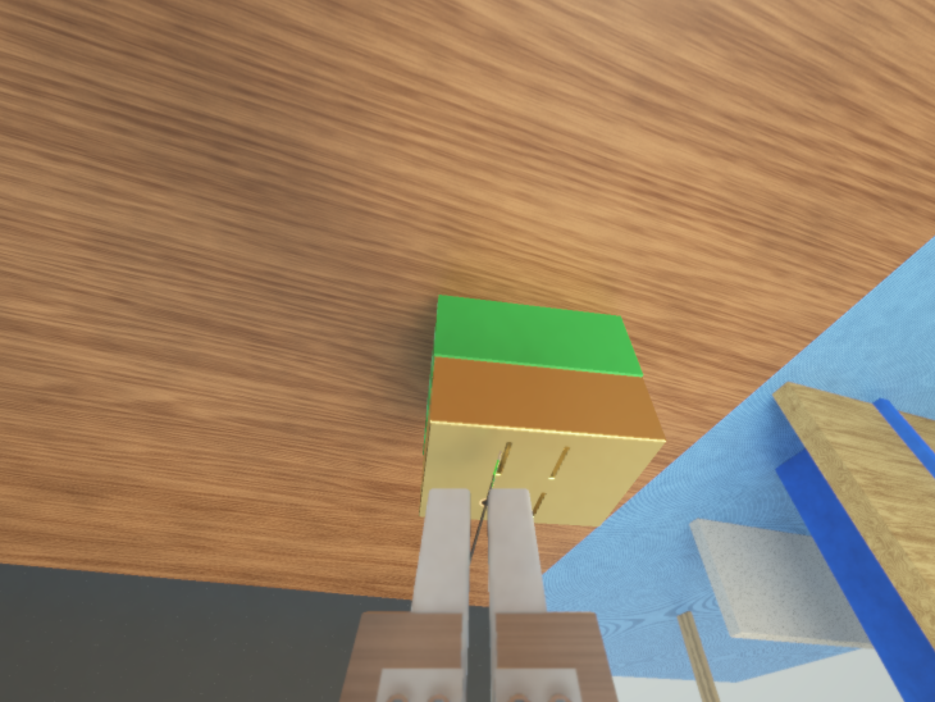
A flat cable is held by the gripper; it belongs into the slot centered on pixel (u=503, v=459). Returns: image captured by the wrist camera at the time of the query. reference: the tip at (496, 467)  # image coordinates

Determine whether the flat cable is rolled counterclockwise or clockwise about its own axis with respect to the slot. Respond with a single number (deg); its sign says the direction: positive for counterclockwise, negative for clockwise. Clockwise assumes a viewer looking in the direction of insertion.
3
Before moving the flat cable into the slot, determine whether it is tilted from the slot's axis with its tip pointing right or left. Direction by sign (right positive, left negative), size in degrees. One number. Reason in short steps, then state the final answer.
Tip at (496, 467)
30 mm back along its center line: (474, 543)
If it were straight, that would be at (501, 547)
The difference has a component of 26.0 px left
At about 3.08 px/mm, that's 26.0 / 3.08 = 8.4 mm
Its back end leans asin(8.4 / 30) = 16° that way, so its tip points right
Final answer: 16
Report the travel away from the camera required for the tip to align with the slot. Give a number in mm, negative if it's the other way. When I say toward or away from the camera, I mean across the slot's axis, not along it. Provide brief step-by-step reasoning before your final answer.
Tip at (496, 467), slot at (503, 459)
Gap along the axis ≈ 11.8 mm
Pushed straight in, it lands at (495, 441)
Its miss has a component of 18.2 px toward the camera
Scale that way ≈ 1.43 px/mm
Offset = 18.2 / 1.43 = 12.7 mm
Final answer: 12.7
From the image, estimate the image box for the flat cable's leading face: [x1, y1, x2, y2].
[492, 450, 501, 483]
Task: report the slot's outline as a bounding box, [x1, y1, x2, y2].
[496, 442, 512, 475]
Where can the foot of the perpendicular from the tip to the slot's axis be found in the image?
(505, 485)
